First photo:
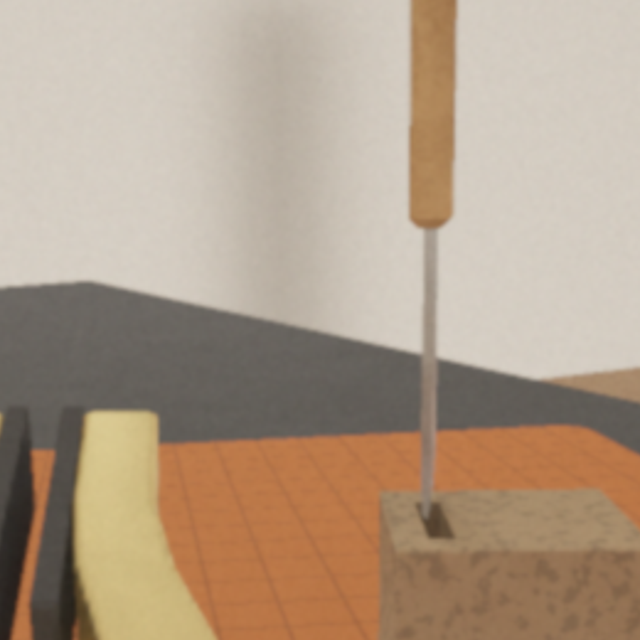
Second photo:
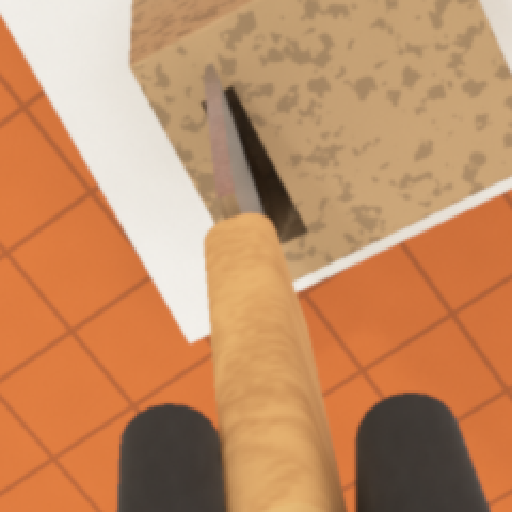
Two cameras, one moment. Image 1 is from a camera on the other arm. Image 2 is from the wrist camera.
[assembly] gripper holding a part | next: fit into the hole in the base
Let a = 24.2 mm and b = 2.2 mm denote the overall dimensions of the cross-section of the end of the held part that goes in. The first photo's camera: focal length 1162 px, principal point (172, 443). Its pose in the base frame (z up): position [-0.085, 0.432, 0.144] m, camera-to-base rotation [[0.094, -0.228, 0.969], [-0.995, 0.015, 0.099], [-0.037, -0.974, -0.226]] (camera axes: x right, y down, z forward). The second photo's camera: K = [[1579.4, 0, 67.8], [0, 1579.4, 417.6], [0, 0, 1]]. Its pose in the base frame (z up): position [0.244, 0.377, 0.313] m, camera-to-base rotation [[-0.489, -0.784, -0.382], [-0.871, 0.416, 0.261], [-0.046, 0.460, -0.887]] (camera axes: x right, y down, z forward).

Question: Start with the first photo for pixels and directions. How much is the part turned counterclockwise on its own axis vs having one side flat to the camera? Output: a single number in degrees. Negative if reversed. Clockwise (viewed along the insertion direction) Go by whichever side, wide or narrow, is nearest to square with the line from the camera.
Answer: -2
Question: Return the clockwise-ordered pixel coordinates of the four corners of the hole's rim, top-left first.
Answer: (413, 502), (439, 502), (456, 539), (428, 539)
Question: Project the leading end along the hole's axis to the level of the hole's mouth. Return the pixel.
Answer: (427, 510)
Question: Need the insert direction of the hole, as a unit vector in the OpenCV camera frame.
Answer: [0.04, 0.97, 0.23]
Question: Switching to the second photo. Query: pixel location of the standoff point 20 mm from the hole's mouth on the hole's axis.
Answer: (263, 211)
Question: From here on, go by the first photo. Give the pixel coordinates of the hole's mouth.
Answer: (434, 519)
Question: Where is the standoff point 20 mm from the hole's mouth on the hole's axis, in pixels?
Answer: (435, 430)
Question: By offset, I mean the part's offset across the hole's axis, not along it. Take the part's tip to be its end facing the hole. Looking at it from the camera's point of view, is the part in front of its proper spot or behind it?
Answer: behind
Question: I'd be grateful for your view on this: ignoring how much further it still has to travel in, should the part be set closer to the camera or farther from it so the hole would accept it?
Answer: closer
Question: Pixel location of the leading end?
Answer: (427, 503)
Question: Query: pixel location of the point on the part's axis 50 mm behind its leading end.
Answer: (430, 280)
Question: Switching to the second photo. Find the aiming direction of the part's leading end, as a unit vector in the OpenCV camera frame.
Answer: [0.05, -0.46, 0.89]
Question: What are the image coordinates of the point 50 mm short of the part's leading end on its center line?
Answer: (250, 249)
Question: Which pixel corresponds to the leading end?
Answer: (232, 134)
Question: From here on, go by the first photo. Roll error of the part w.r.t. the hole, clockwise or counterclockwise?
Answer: Clockwise
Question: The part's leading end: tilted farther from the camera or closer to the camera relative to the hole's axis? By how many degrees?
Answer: 0 deg
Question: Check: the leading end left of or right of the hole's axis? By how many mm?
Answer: Left, 1.4 mm
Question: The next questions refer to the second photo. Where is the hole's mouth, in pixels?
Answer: (255, 168)
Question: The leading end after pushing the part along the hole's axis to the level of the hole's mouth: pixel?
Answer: (232, 131)
